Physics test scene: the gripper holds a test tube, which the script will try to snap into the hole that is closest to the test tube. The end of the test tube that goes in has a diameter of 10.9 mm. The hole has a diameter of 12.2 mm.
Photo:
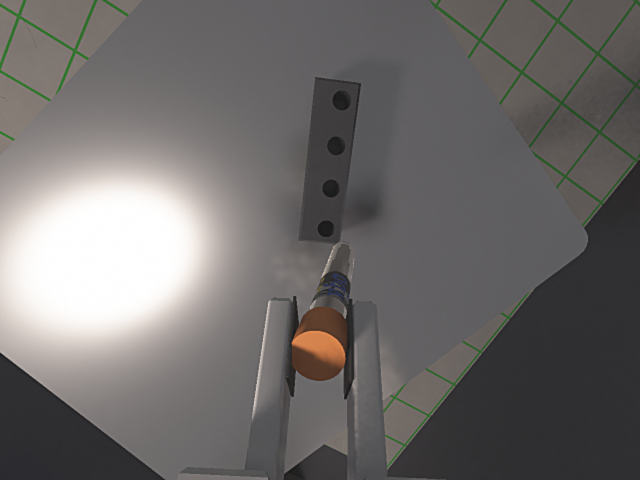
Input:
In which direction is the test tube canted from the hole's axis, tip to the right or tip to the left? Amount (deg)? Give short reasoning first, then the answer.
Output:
Tip at [343, 252]
50 mm back along its center line: [332, 295]
If it were straight, that would be at [358, 295]
The difference has a component of 26.3 px to the left
At about 3.05 px/mm, that's 26.3 / 3.05 = 8.6 mm
Its back end leans asin(8.6 / 50) = 10° that way, so its tip points to the right
Answer: 10 degrees right
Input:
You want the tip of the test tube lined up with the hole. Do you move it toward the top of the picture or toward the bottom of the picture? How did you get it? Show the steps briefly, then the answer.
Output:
Tip at [343, 252], hole at [326, 228]
Gap along the axis ≈ 79.5 mm
Pushed straight in, it lands at [332, 220]
Its miss has a component of 8.2 px toward the top of the picture
Scale that way ≈ 1.39 px/mm
Offset = 8.2 / 1.39 = 5.9 mm
Answer: down
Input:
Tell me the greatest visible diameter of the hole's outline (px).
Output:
17
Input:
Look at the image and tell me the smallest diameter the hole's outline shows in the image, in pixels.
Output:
17
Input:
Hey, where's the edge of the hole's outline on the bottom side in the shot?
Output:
[326, 237]
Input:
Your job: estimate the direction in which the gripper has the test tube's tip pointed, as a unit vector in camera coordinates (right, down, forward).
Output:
[0.14, -0.25, 0.96]
